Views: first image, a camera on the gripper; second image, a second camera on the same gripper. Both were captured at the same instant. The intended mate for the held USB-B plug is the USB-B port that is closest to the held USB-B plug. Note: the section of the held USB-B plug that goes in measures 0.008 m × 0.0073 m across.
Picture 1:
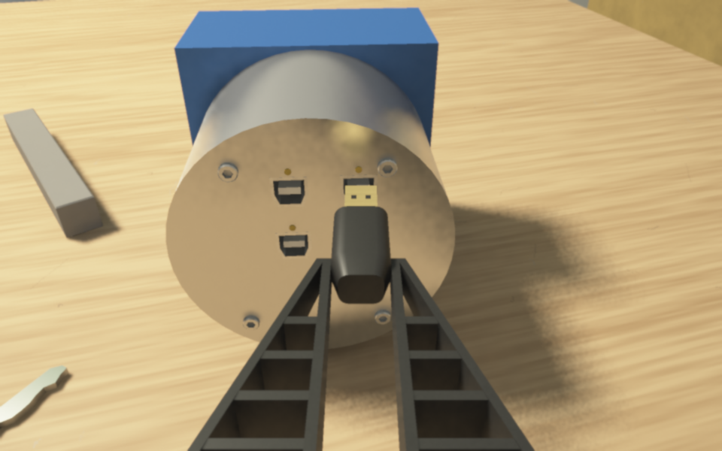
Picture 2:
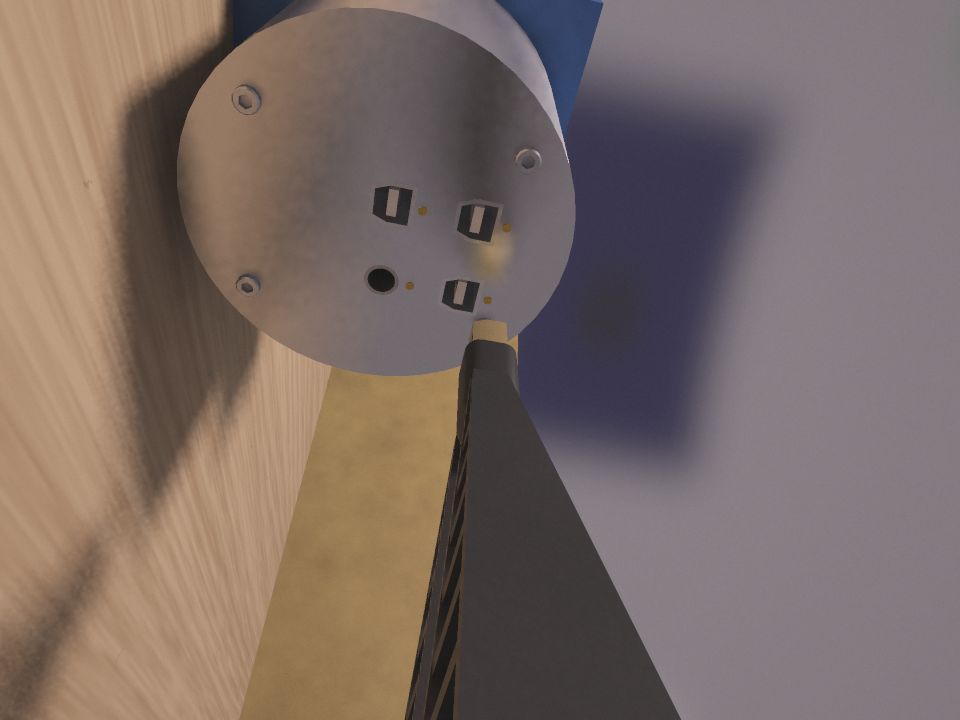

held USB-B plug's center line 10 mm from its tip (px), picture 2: [487, 359]
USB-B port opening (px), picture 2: [460, 294]
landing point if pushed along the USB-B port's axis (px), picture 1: [357, 170]
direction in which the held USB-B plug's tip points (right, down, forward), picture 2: [0.00, -0.57, 0.82]
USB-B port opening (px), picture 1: [358, 190]
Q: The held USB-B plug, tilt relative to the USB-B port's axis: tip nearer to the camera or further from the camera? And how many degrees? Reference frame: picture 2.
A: further, 3.5°
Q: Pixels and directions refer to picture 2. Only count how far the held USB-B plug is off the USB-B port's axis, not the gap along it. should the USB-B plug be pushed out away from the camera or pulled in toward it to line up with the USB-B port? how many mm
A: pulled in toward the camera, 0.9 mm
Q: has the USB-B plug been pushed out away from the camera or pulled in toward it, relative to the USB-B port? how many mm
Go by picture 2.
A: pushed out away from the camera, 0.9 mm
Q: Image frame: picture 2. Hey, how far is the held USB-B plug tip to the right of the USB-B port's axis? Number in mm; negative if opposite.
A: +6.6
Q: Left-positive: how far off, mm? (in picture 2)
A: -6.6 mm
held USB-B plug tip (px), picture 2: [486, 334]
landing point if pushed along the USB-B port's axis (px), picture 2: [487, 299]
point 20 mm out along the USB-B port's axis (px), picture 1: [363, 230]
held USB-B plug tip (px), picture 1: [361, 197]
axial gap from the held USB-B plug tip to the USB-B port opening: 14.5 mm
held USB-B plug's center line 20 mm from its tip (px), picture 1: [361, 243]
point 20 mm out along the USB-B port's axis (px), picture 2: [456, 344]
